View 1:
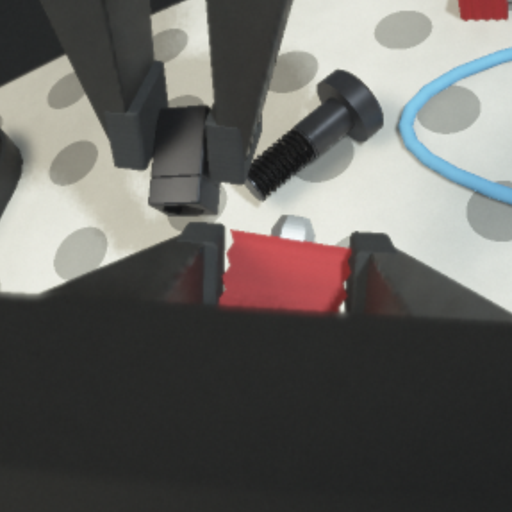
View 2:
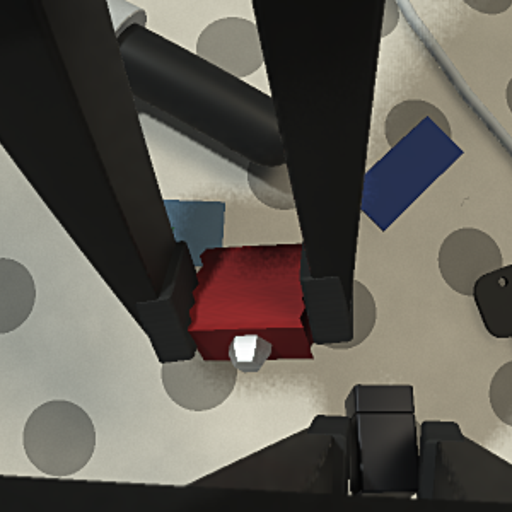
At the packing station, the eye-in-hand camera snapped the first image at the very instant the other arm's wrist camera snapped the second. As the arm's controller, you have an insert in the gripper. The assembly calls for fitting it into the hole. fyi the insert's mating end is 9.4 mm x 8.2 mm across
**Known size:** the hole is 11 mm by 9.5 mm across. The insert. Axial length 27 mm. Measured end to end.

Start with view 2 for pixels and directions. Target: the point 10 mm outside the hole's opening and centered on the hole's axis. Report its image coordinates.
[374, 351]
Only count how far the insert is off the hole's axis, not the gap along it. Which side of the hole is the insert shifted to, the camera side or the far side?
The camera side, 11.0 mm.
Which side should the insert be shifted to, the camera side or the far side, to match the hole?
The far side, 11.0 mm.
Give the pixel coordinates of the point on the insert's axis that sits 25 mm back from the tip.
[261, 269]
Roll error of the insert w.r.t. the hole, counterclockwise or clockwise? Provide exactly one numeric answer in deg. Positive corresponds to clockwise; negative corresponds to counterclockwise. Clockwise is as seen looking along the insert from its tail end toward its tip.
18
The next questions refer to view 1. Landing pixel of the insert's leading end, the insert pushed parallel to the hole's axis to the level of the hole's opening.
[296, 200]
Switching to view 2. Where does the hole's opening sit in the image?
[377, 392]
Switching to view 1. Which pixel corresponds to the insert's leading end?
[295, 216]
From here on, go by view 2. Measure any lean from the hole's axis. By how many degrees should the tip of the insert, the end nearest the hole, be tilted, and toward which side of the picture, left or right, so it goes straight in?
7° to the right
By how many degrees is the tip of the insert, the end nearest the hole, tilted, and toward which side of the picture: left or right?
7° to the left
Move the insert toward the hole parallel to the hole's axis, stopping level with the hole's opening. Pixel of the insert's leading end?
[248, 383]
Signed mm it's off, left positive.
28.2 mm
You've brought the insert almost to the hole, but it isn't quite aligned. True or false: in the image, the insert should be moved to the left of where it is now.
False
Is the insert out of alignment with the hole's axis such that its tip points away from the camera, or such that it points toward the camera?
toward
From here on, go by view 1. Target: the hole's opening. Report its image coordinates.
[183, 210]
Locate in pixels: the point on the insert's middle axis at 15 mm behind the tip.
[284, 287]
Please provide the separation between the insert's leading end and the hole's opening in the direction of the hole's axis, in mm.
3.7 mm
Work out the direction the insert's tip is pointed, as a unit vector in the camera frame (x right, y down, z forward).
[0.16, -0.99, 0.01]
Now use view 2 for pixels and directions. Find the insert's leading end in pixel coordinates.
[247, 366]
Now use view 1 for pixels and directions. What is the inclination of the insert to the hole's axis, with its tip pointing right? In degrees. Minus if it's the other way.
5
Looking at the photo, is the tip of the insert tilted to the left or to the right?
To the right.
